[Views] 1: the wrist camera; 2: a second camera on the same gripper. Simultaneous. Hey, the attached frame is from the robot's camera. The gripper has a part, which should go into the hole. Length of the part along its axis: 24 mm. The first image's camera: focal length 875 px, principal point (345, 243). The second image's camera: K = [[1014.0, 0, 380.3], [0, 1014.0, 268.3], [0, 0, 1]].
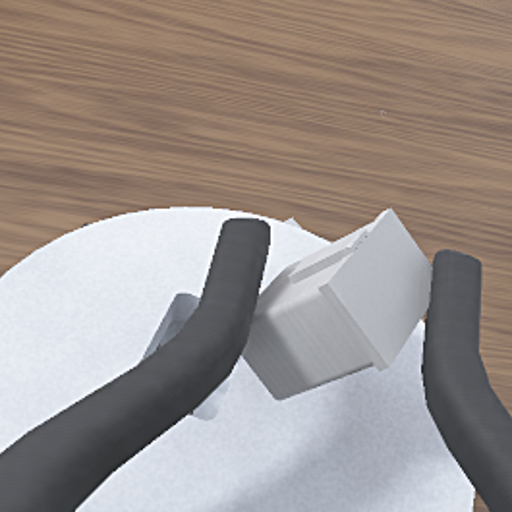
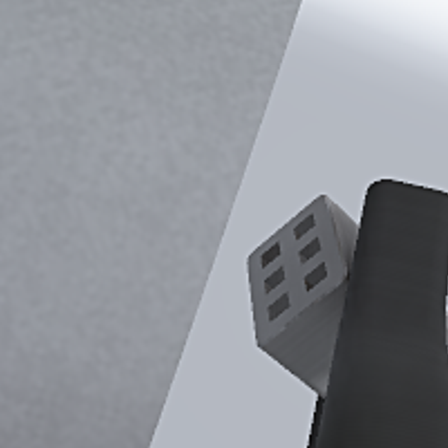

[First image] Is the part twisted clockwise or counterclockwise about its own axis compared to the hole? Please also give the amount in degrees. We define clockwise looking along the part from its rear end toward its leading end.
Clockwise, 15.9°

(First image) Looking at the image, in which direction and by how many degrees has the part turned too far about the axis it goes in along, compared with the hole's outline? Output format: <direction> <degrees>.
clockwise 15.9

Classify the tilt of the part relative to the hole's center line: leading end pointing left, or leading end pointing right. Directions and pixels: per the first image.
Left

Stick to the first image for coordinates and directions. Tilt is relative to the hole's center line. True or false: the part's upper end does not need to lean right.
true

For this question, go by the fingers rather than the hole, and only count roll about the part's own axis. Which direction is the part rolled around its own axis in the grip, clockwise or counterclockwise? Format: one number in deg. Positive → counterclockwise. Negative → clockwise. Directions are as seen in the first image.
-25.8

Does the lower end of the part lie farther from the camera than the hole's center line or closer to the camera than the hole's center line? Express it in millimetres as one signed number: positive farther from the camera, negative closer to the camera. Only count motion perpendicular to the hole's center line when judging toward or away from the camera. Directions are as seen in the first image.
3

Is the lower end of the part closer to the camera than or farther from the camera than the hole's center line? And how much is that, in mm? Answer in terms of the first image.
Farther, 3 mm

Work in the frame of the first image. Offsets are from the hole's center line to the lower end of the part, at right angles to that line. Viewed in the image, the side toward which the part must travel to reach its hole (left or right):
Left

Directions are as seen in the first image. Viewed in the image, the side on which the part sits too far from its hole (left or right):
Right
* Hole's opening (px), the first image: (194, 353)
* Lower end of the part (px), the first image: (282, 331)
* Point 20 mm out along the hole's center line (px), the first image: (211, 289)
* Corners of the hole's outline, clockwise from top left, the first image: (178, 289), (257, 321), (212, 424), (125, 389)
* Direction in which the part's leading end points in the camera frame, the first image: [-0.70, 0.36, 0.62]
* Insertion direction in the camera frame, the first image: [-0.26, 0.59, 0.76]
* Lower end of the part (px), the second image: (291, 265)
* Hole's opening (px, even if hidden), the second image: (231, 180)
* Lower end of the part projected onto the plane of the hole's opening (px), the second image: (210, 237)
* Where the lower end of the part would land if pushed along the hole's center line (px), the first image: (270, 363)

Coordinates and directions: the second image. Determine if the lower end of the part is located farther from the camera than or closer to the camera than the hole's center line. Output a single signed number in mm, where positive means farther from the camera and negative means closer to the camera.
11
